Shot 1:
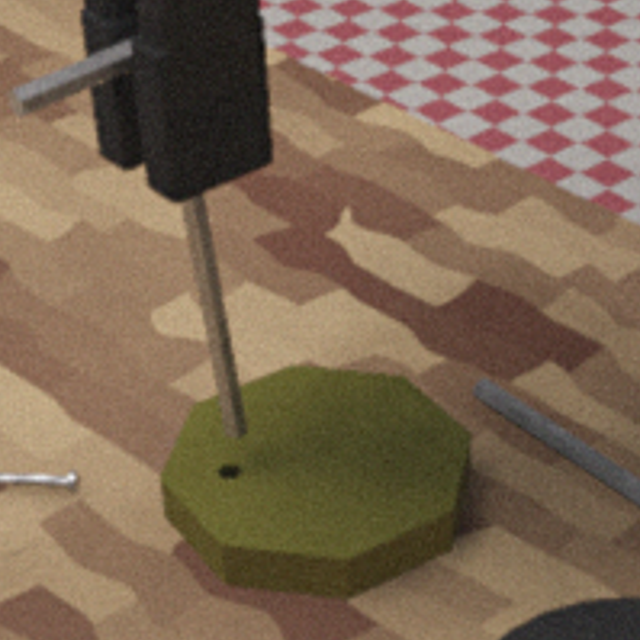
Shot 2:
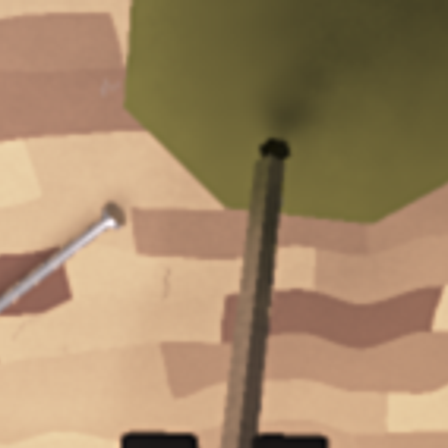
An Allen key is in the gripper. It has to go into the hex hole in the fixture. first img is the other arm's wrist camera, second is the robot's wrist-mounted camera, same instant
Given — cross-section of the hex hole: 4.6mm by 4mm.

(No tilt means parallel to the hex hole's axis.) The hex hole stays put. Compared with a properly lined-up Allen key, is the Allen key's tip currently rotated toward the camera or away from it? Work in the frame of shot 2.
The tip is rotated 3° toward the camera.
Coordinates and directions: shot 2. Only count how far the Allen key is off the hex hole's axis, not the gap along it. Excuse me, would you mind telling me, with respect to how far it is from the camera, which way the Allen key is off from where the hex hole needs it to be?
Too near the camera
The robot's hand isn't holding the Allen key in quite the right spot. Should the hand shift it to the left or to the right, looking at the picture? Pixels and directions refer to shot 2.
It should shift it to the right.
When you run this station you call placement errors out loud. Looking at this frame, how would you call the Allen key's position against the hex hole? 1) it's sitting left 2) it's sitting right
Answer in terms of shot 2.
1
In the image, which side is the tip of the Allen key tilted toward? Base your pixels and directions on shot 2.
Right
